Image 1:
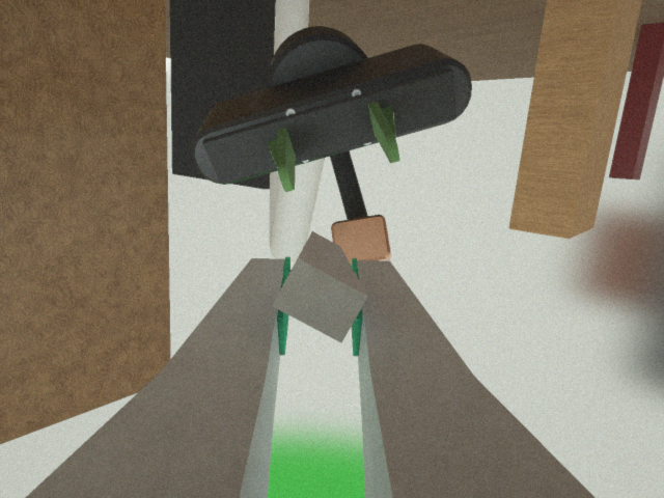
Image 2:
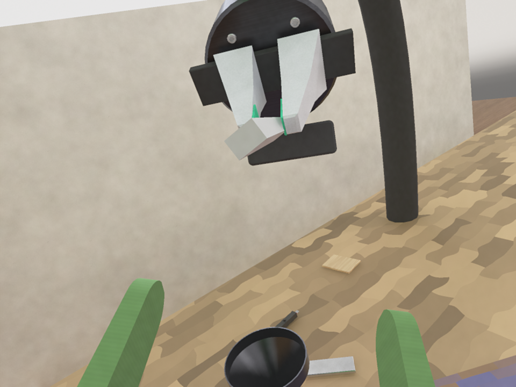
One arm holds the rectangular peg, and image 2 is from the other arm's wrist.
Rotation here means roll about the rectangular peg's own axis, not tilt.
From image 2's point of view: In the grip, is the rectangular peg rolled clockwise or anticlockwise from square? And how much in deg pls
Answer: 28° anticlockwise
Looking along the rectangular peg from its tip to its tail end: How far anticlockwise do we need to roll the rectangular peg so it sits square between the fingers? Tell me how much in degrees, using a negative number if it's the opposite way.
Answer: -28
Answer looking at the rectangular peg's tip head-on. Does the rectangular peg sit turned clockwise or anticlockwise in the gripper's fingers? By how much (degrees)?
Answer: 28° anticlockwise
